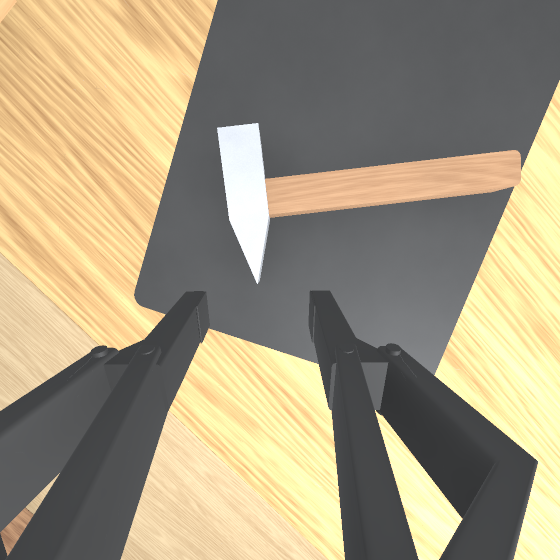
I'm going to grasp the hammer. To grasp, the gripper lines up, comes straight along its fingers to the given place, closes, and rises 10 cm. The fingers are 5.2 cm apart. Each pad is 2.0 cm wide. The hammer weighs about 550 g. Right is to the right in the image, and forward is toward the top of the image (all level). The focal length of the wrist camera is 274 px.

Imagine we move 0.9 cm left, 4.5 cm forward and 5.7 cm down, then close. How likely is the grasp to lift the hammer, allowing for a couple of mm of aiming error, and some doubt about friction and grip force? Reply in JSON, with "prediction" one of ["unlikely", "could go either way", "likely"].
{"prediction": "could go either way"}

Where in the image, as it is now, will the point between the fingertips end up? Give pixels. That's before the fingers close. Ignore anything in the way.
(251, 228)

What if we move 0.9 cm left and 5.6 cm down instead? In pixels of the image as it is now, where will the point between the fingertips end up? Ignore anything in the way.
(251, 291)

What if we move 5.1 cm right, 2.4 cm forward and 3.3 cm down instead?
(343, 259)

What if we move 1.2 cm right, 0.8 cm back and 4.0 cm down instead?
(280, 307)

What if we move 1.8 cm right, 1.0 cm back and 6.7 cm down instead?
(288, 302)
